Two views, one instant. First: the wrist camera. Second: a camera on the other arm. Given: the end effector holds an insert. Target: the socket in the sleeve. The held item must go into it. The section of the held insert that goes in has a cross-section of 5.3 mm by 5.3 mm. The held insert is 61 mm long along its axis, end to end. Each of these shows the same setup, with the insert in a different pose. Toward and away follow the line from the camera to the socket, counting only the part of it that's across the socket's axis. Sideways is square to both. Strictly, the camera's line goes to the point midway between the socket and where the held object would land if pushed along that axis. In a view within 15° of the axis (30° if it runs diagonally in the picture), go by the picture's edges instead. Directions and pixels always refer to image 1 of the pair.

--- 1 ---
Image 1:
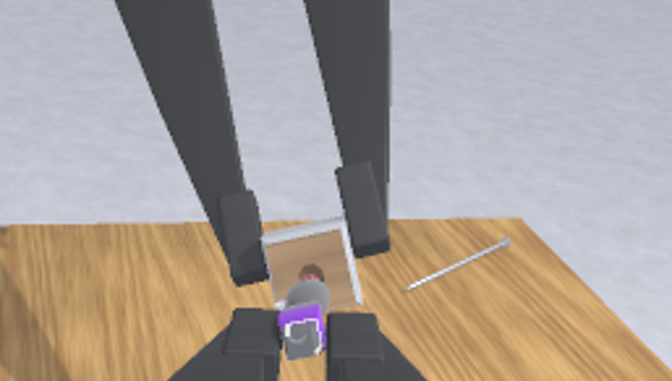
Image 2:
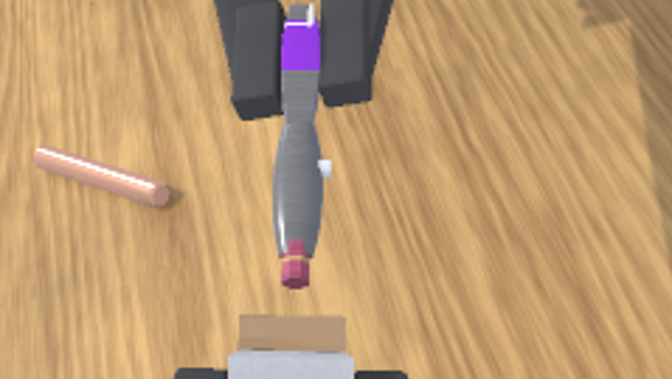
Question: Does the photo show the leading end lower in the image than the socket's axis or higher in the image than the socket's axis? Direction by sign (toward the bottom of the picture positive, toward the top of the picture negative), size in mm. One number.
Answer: +0.1
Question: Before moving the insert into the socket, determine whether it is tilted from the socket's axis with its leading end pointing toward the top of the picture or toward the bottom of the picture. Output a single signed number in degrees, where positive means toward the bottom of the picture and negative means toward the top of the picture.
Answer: 0
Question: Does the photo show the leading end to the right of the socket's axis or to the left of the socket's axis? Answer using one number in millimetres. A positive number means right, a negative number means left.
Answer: 0.0
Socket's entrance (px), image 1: [310, 277]
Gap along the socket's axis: 10.3 mm

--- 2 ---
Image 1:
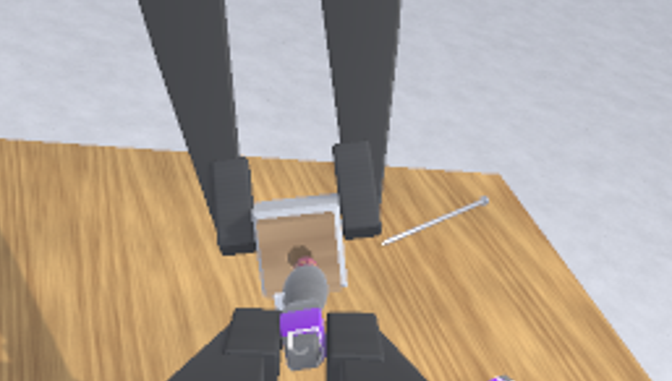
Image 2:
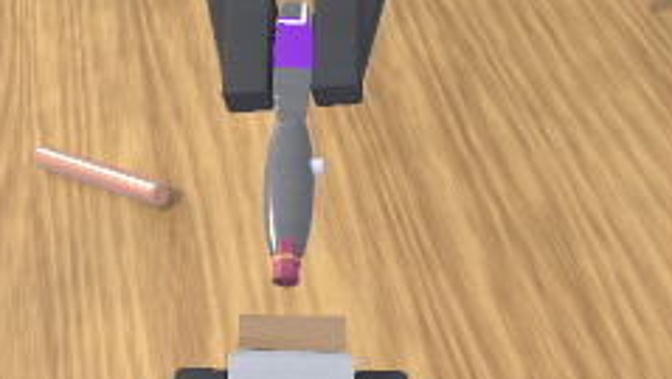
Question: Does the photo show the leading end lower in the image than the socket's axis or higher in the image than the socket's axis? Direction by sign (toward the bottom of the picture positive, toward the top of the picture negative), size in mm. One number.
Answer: -0.5
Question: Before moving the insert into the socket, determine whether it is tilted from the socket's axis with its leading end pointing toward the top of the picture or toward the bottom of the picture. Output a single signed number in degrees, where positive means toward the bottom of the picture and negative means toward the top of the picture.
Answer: 0
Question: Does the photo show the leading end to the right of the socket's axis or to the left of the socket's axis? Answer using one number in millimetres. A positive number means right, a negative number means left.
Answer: +1.8
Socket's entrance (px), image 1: [299, 258]
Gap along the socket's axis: 10.4 mm

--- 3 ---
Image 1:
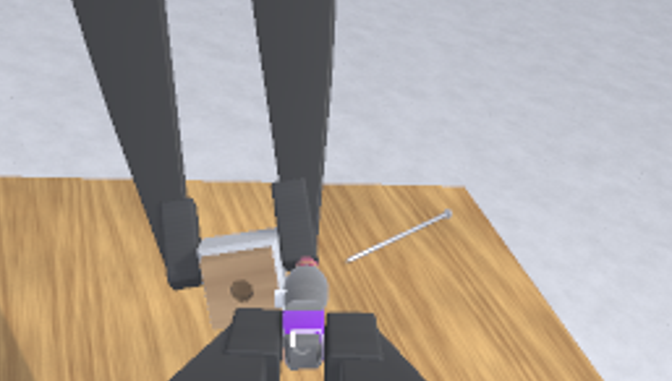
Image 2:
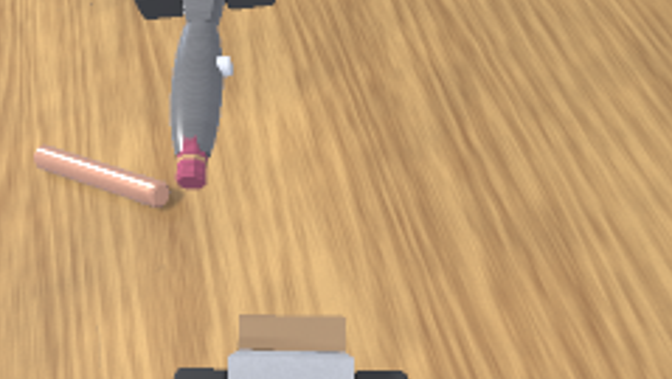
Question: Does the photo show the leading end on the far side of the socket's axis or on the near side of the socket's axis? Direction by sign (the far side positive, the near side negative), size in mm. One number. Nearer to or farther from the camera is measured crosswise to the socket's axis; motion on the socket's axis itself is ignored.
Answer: -16.4
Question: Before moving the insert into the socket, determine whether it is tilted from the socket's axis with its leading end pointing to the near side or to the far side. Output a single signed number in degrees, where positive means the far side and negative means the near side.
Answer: 0
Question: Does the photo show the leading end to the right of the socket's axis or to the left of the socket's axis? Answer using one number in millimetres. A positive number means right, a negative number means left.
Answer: +15.3
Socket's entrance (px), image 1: [241, 291]
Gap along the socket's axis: 25.5 mm

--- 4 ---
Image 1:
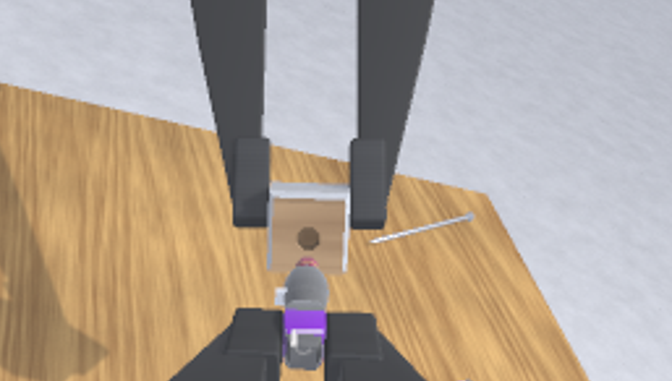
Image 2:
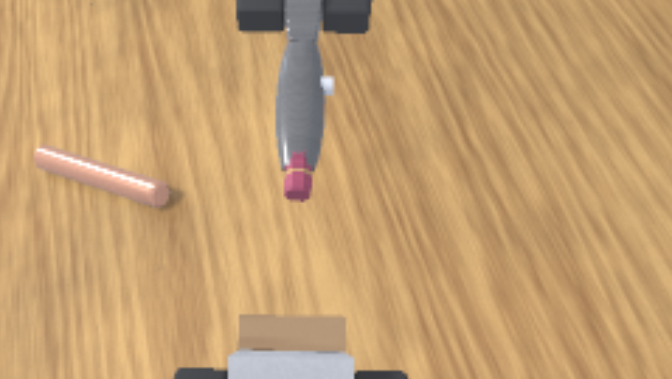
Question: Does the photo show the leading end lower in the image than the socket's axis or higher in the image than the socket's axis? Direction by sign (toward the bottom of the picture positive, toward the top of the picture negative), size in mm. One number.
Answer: 0.0
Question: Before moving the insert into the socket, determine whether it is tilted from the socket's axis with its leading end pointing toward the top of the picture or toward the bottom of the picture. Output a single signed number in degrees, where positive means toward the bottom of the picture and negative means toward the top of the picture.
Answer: 0
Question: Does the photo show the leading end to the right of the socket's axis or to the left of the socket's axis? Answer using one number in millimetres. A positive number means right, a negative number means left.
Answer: 0.0
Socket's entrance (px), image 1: [308, 239]
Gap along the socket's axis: 29.1 mm

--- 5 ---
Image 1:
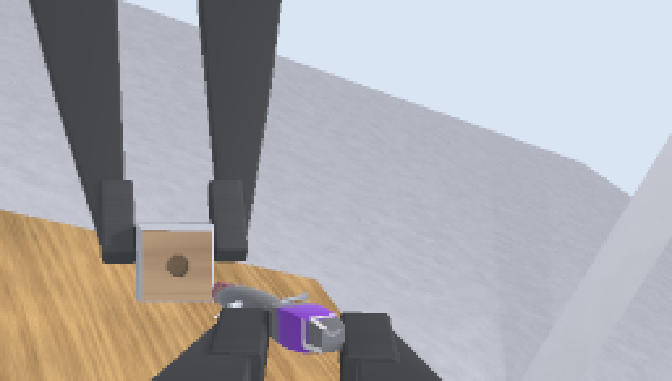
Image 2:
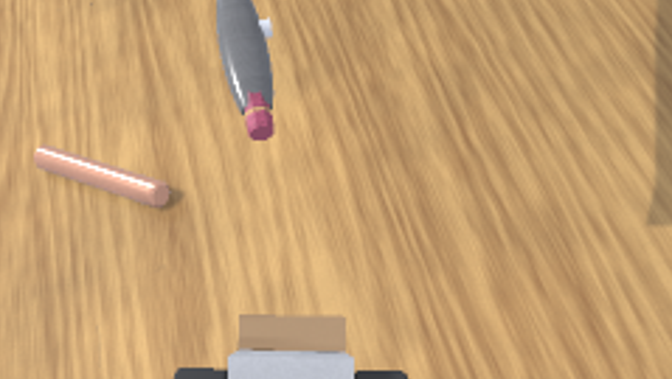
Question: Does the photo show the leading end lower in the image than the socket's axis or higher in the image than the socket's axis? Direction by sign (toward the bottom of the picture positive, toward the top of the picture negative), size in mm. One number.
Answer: +2.0
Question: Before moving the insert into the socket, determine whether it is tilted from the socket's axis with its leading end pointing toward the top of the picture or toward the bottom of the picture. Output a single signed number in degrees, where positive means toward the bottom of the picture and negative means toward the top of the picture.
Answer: -1
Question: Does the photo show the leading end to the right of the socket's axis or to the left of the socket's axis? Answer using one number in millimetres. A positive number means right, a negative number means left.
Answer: +7.7
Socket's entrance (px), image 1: [177, 266]
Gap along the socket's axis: 43.8 mm

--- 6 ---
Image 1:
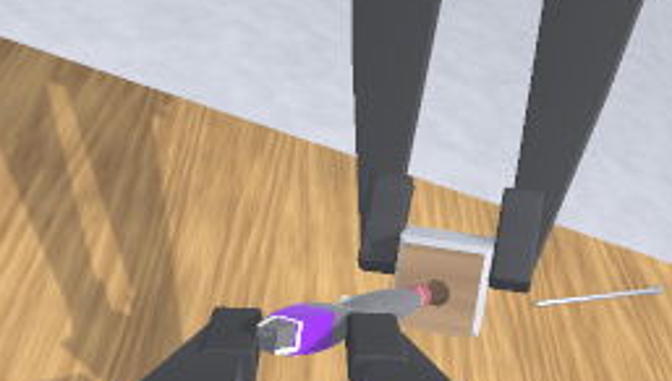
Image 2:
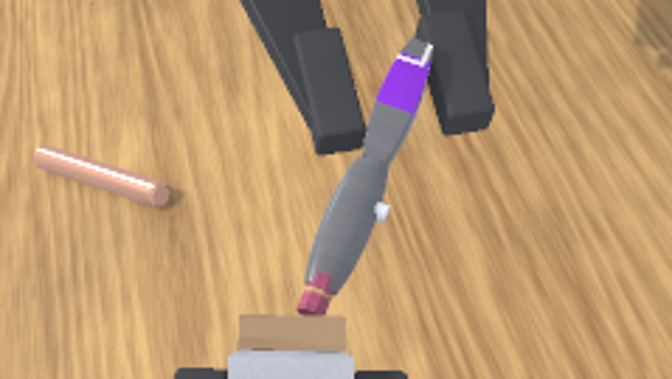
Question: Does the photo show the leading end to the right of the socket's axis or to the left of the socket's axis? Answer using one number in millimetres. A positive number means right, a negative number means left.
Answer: -2.8
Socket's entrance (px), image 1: [435, 293]
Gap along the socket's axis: 4.0 mm
